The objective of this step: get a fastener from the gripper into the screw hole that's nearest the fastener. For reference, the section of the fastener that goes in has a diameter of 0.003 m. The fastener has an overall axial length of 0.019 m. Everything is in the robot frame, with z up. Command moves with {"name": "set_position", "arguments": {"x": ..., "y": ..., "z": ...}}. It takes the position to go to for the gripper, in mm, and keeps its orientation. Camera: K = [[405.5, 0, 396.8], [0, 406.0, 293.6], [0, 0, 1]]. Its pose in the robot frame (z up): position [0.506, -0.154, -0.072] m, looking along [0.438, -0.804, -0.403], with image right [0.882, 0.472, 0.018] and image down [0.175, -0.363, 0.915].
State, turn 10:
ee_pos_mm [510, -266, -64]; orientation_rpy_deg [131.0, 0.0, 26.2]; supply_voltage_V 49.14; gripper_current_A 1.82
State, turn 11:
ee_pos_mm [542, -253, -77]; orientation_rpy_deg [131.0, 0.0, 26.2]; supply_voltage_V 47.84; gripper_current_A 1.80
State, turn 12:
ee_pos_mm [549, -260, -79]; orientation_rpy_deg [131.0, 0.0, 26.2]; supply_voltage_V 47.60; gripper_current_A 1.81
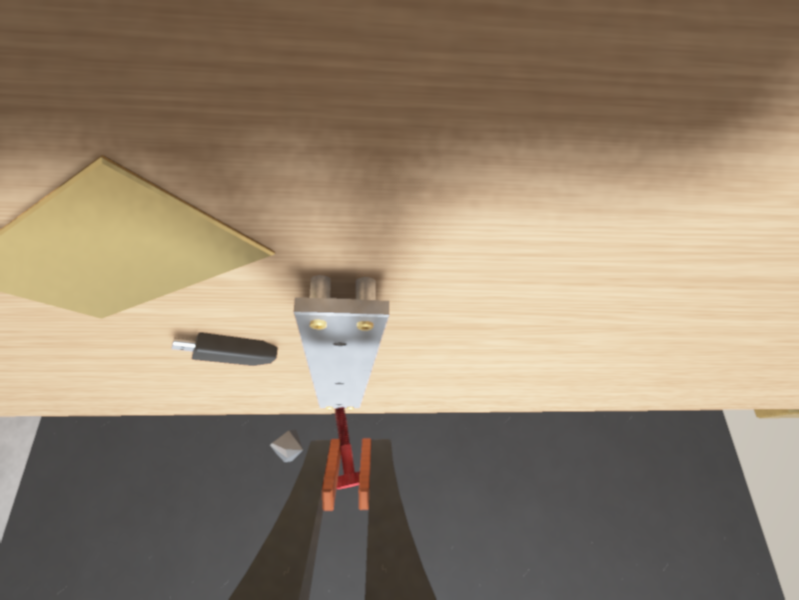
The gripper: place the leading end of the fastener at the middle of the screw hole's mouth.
{"name": "set_position", "arguments": {"x": 549, "y": -261, "z": -97}}

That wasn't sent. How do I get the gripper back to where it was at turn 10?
{"name": "set_position", "arguments": {"x": 510, "y": -266, "z": -64}}

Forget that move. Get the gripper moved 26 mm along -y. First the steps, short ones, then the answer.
Now at [549, -260, -79]
Move by [0, -26, 0]
x: 549 + 0 = 549
y: -260 - 26 = -286
z: -79 + 0 = -79
So: {"name": "set_position", "arguments": {"x": 549, "y": -286, "z": -79}}
